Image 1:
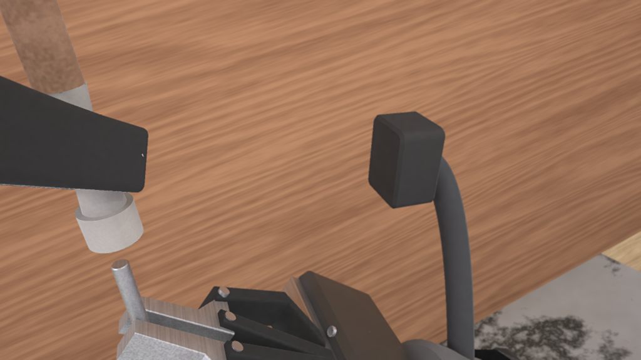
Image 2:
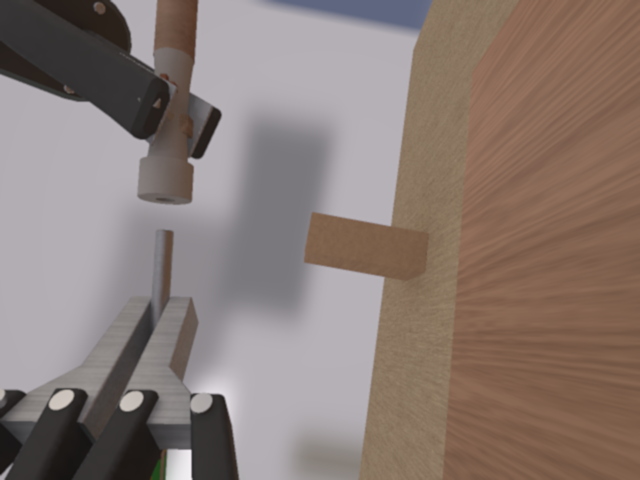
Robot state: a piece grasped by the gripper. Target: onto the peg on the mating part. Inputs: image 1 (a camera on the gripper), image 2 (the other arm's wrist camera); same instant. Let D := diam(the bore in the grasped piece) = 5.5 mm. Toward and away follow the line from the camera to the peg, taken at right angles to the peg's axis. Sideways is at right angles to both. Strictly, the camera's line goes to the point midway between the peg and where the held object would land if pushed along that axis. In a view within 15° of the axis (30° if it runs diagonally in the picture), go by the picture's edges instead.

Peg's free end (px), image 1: (119, 263)
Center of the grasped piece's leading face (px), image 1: (116, 237)
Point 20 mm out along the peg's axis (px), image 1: (99, 207)
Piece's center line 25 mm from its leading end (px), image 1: (87, 161)
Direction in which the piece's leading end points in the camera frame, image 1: [0.08, 0.87, 0.48]
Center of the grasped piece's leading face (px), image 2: (165, 199)
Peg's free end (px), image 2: (165, 230)
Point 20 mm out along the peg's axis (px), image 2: (169, 166)
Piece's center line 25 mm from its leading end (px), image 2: (170, 120)
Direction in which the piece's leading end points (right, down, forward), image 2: [-0.02, 0.99, -0.11]
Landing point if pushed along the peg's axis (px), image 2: (163, 229)
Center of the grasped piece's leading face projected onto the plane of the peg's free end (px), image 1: (125, 262)
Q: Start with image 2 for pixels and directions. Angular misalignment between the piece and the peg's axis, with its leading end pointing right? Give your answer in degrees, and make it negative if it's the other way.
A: 0
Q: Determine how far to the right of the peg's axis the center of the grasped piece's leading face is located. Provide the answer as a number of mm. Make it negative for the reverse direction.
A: -0.4
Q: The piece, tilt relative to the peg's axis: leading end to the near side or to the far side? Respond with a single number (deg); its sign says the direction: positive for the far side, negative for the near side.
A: -1
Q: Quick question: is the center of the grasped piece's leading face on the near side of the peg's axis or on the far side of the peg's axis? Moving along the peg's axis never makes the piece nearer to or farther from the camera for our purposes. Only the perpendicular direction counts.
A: Near side
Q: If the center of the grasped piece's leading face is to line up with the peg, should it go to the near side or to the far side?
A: Far side
